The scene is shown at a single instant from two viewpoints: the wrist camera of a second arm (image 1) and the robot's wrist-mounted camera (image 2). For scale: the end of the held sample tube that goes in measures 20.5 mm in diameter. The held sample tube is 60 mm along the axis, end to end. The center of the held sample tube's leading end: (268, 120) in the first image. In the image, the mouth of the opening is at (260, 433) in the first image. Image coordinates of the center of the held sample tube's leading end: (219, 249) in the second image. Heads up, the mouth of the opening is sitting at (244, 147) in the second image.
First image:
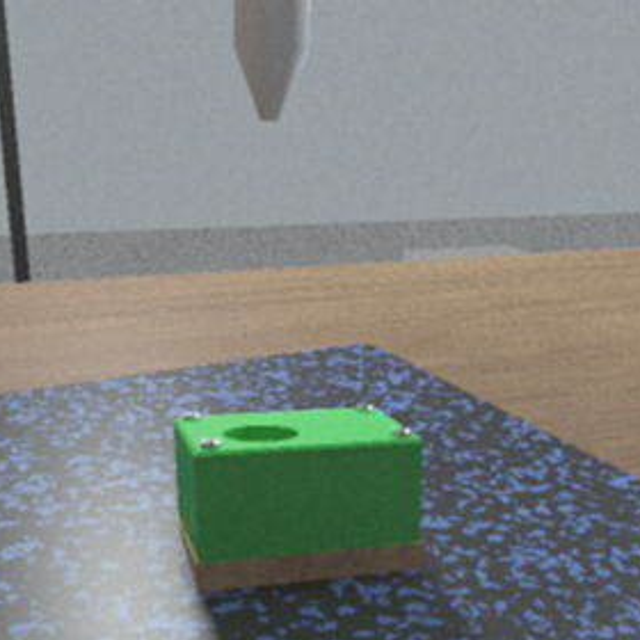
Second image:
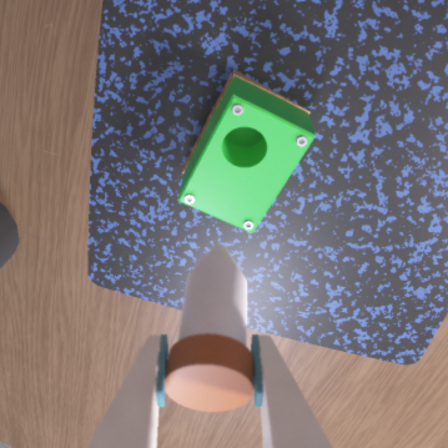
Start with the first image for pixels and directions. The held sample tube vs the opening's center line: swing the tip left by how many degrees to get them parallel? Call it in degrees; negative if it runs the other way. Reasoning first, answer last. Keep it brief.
Tip at (268, 120)
20 mm back along its center line: (271, 41)
If it were straight, that would be at (267, 40)
The difference has a component of 3.3 px right
At about 3.73 px/mm, that's 3.3 / 3.73 = 0.9 mm
Its rear end leans asin(0.9 / 20) = 3° that way, so its tip points left
Answer: -3
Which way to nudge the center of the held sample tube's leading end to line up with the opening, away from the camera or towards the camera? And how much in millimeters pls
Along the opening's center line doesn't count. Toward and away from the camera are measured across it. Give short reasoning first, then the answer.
The first image: tip at (268, 120), opening at (260, 433)
The second image: tip at (219, 249), opening at (244, 147)
Let g be the gap along the axis, d the offset away from the first image's camera, and s the offset to the right in the first image
s ≈ 4.0 mm
In the first image it looks 85.9 mm out along the axis: 0.97 g + 0.23 d = 85.9
In the second image it looks -8.6 mm across the axis (right is positive): 0.78 d - 0.63 s = -8.6
Solving: g = 90.4 mm, d = -7.8 mm
Answer: 7.8 mm away
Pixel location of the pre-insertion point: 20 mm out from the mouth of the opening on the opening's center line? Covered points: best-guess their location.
(259, 369)
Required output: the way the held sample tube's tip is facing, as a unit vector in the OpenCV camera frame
[-0.06, 0.96, 0.27]
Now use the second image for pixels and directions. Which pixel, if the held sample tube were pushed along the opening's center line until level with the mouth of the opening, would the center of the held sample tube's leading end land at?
(228, 144)
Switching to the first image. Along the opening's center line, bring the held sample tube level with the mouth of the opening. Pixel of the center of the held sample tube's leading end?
(273, 439)
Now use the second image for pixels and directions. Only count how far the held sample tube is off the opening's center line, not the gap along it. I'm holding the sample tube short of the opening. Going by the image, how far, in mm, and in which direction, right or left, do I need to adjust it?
8.7 mm, right
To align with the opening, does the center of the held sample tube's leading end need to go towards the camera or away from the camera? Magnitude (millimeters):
1.4 mm away
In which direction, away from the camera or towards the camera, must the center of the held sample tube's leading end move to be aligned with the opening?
away
